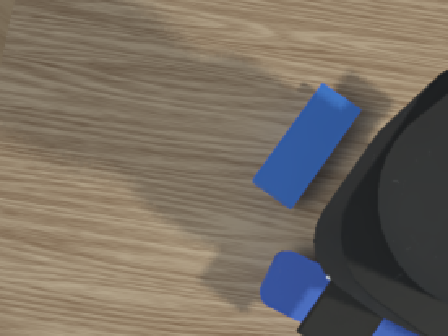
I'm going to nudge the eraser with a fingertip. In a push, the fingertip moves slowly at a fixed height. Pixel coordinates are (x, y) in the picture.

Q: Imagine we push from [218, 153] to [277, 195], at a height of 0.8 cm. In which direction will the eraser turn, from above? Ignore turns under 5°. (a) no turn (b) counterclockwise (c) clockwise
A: b

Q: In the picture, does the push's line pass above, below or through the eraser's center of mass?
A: Below it
